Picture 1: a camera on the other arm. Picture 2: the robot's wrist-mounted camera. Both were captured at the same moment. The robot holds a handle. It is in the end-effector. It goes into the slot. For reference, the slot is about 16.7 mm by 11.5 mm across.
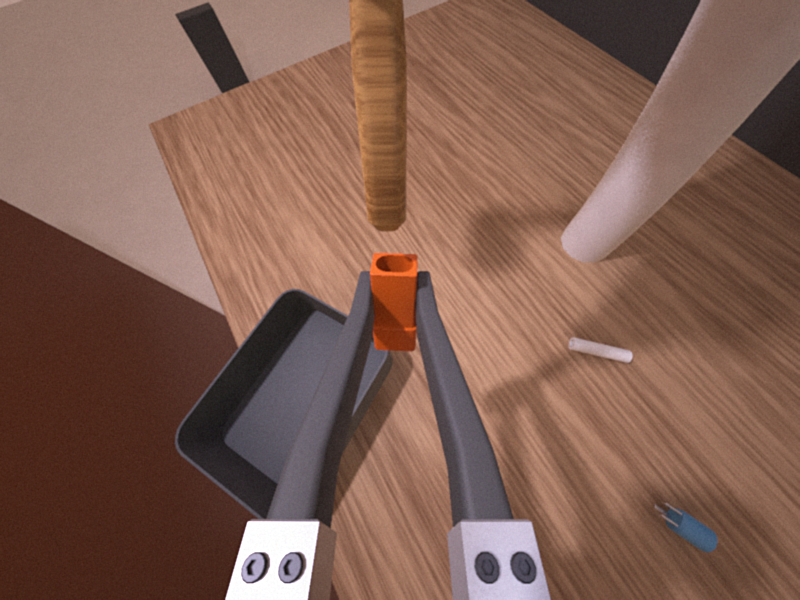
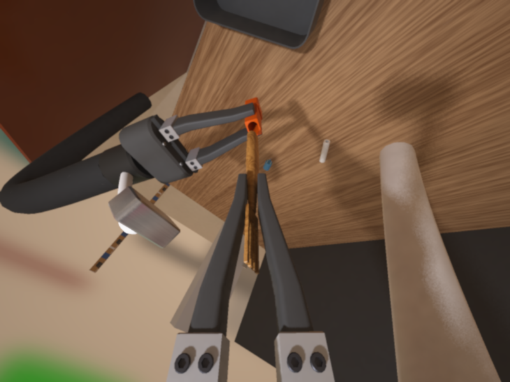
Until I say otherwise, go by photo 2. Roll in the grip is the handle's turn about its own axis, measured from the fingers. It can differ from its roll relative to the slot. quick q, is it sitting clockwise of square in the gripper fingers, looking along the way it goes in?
no
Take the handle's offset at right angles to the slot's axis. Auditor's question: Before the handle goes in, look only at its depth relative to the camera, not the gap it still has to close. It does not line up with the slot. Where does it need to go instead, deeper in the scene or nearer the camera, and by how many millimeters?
Deeper in the scene, 2 mm
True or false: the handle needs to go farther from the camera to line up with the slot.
True
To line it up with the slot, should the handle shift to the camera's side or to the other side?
the other side
